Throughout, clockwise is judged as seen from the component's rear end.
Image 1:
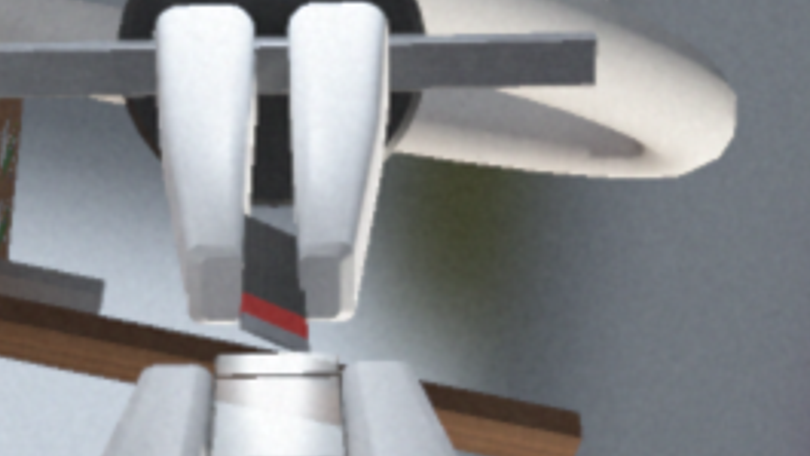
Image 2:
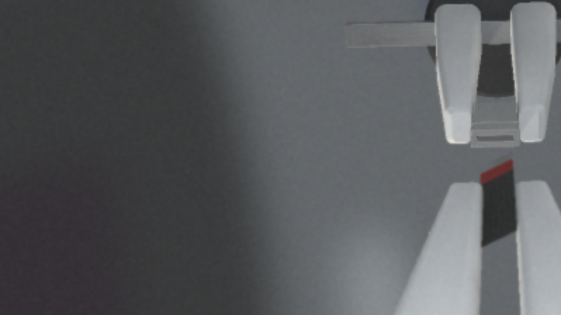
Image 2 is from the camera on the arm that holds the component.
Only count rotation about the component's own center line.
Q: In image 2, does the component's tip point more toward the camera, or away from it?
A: Away
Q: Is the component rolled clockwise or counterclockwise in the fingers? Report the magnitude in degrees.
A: Counterclockwise, 26°
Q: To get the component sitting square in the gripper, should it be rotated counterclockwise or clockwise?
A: Clockwise
